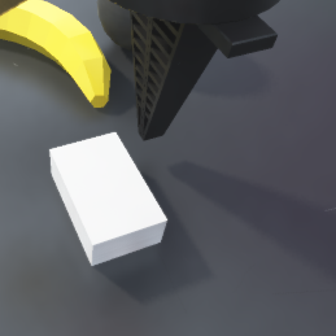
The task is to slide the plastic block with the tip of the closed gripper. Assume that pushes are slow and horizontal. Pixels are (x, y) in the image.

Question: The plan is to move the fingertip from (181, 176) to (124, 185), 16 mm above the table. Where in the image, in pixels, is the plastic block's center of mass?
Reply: (104, 195)

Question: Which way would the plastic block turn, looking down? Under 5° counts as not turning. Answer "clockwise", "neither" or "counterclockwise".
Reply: neither
